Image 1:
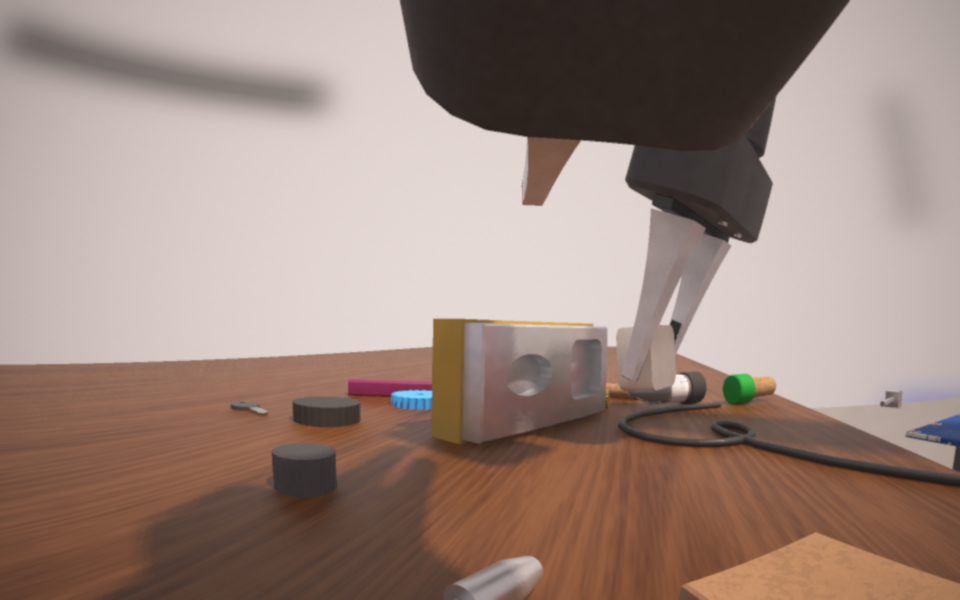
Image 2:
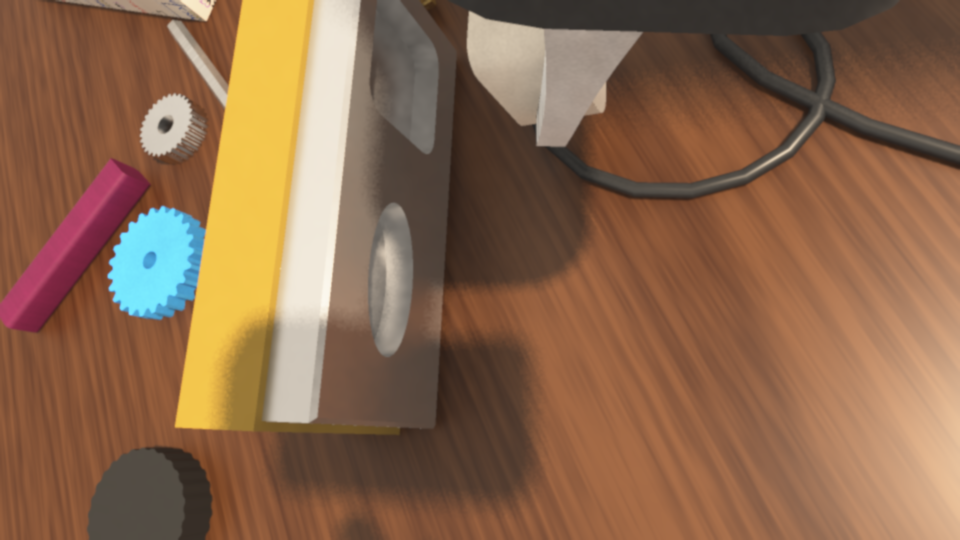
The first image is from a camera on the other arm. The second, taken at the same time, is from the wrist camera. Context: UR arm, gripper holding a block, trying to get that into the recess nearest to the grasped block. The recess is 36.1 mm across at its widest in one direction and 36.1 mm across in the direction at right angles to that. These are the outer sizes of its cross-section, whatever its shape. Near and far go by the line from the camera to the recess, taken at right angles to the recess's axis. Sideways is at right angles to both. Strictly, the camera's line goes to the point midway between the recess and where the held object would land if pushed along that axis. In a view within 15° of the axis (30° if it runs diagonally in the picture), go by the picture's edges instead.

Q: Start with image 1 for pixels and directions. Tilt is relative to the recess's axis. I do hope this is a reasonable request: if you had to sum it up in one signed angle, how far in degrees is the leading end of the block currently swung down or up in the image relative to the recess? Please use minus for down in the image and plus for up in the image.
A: -4.5°

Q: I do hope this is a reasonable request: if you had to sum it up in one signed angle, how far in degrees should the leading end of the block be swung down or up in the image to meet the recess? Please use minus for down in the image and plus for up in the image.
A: +4.5°

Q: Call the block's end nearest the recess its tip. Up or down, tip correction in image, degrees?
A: Up 4.5°

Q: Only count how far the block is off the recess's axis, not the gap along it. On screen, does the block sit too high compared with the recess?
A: Yes

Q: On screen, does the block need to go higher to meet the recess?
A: No

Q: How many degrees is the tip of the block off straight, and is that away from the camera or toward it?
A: 1.6°, away from the camera

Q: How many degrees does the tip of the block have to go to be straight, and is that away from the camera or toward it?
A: 1.6°, toward the camera

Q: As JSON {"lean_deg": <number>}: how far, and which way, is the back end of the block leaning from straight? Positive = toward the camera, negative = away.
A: {"lean_deg": 1.6}
